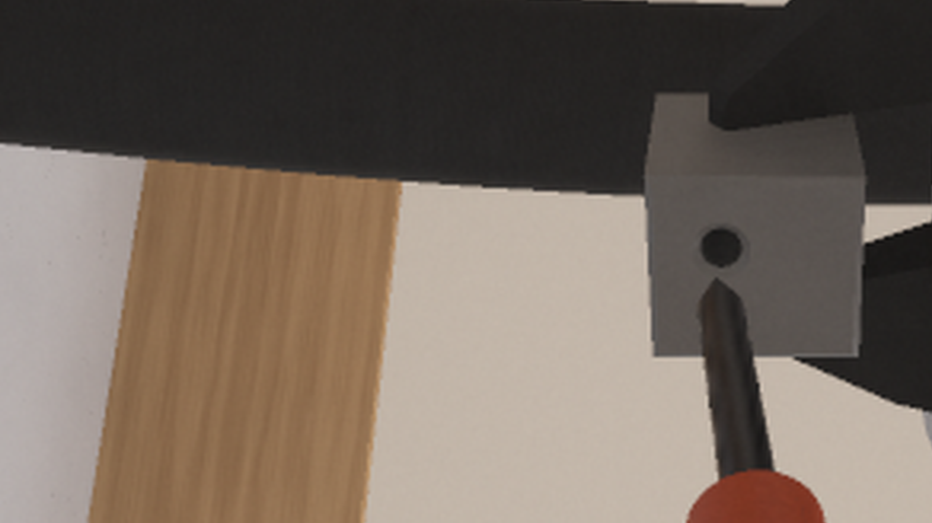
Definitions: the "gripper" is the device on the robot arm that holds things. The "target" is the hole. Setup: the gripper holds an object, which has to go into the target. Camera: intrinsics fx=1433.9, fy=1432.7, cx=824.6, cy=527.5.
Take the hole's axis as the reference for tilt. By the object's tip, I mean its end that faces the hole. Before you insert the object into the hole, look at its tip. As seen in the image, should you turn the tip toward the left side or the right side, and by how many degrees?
The right side, 4 degrees

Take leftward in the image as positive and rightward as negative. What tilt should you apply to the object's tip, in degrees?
-4°

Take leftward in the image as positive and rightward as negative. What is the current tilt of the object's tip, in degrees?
4°

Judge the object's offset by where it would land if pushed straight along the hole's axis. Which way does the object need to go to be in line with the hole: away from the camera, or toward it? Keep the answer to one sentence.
It needs to go away from the camera.

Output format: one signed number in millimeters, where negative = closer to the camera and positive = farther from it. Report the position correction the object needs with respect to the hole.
6
